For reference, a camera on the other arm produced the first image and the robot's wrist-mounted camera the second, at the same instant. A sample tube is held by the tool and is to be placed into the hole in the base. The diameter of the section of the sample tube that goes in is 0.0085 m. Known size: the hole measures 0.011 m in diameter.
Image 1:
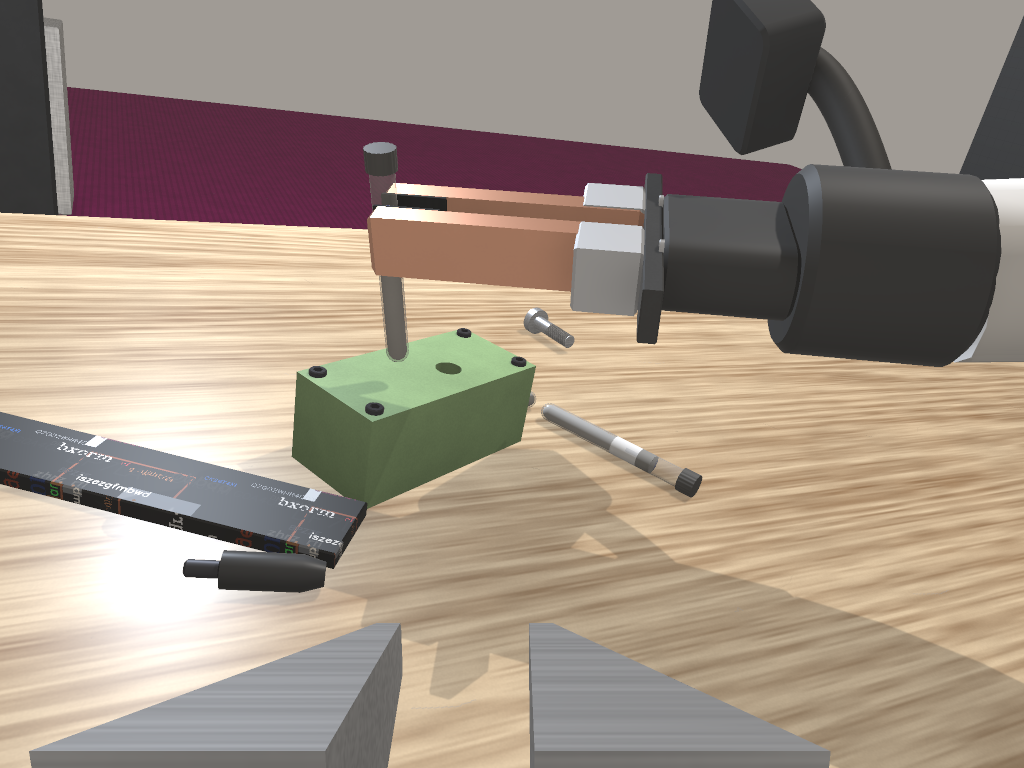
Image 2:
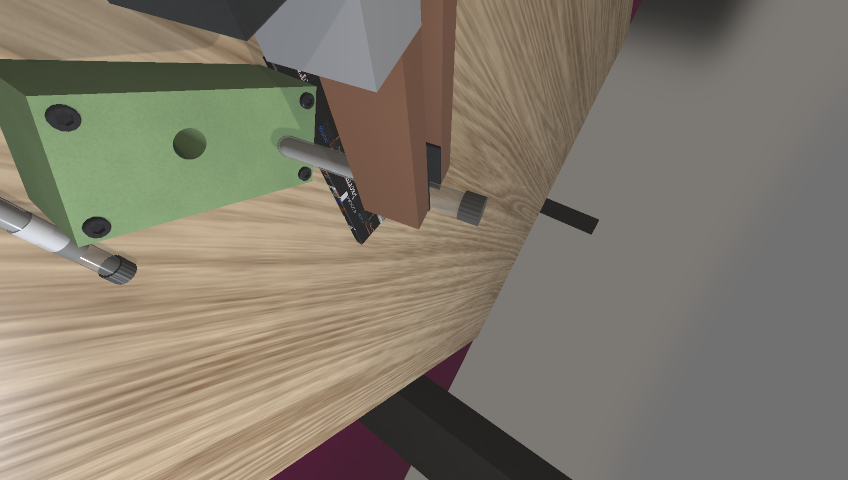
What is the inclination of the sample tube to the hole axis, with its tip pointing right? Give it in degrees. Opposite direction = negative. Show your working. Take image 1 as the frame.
Tip at (398, 360)
50 mm back along its center line: (387, 240)
If it were straight, that would be at (413, 233)
The difference has a component of 23.3 px left
At about 2.9 px/mm, that's 23.3 / 2.9 = 8.0 mm
Its rear end leans asin(8.0 / 50) = 9° that way, so its tip points right
=> 9
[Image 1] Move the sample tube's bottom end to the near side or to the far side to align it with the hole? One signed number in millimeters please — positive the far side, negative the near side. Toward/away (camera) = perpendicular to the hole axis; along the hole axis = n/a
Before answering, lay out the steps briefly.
Image 1: tip at (398, 360), hole at (448, 368)
Image 2: tip at (279, 143), hole at (190, 144)
Let g be the gap along the axis, d the offset away from image 1's camera, and s the offset to the right in image 1
s ≈ -20.0 mm
In image 1 it looks 0.2 mm out along the axis: 0.9 g + 0.43 d + 0.01 s = 0.2
In image 2 it looks -17.7 mm across the axis (down is positive): 0.99 d - 0.11 s = -17.7
Solving: g = 10.0 mm, d = -20.1 mm
=> 20.1
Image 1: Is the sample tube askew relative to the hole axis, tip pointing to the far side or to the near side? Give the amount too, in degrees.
Far side, 10°
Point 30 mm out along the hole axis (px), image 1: (458, 300)
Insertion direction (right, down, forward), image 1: [-0.17, 0.89, 0.43]
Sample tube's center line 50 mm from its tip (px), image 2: (396, 182)
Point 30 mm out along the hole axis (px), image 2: (244, 176)
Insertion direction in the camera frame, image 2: [-0.81, -0.43, 0.39]
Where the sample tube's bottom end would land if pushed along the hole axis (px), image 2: (263, 135)
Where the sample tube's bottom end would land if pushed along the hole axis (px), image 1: (395, 383)
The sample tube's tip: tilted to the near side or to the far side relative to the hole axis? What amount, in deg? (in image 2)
Near side, 11°
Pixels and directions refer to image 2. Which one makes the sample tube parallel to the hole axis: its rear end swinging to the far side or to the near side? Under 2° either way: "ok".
Near side
